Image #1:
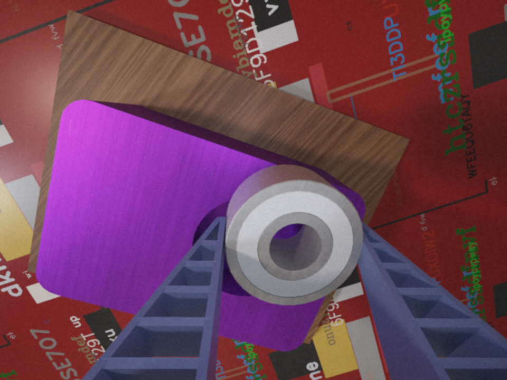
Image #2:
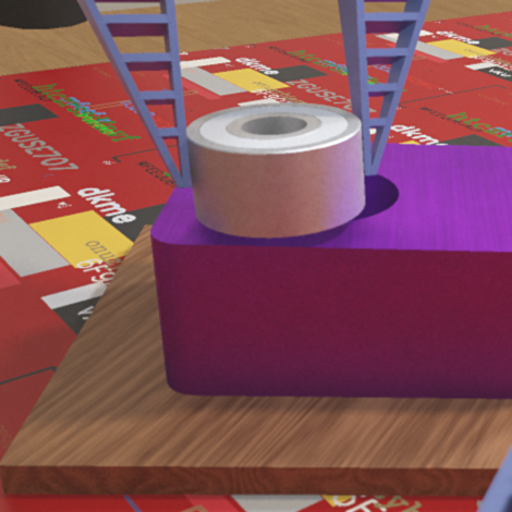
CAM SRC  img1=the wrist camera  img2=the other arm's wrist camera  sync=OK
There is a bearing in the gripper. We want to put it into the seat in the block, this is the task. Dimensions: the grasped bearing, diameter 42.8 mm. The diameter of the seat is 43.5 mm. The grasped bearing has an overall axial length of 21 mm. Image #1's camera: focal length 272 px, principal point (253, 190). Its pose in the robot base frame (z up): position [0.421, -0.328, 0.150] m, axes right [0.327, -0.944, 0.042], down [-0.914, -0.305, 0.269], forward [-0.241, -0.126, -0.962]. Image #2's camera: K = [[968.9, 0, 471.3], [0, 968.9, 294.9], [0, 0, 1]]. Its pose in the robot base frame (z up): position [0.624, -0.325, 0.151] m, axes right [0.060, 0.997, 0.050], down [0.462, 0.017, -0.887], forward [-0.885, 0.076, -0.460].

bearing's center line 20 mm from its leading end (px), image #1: (294, 246)
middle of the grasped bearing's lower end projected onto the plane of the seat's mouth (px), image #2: (281, 216)
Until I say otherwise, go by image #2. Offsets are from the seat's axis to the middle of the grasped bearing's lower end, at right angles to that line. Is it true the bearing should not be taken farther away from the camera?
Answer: No
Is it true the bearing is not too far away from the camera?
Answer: Yes
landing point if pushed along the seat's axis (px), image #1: (281, 216)
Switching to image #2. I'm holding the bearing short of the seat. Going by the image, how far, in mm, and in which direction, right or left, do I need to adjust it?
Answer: 10.2 mm, right
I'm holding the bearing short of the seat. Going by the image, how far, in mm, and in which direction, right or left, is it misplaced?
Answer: 10.2 mm, left
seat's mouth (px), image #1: (246, 249)
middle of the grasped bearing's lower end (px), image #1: (283, 219)
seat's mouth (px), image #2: (320, 192)
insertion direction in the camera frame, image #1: [-0.04, -0.27, 0.96]
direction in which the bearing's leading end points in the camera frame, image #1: [-0.08, -0.30, 0.95]
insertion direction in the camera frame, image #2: [-0.05, 0.89, 0.46]
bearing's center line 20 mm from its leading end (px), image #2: (274, 129)
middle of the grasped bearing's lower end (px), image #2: (281, 205)
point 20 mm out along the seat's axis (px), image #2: (318, 121)
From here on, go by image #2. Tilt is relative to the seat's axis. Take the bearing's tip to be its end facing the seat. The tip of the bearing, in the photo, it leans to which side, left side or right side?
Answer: right
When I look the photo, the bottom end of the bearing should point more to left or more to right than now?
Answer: left
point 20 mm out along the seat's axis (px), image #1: (248, 278)
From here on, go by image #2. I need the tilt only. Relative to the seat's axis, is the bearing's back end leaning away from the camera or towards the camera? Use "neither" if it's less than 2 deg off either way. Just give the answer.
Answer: neither
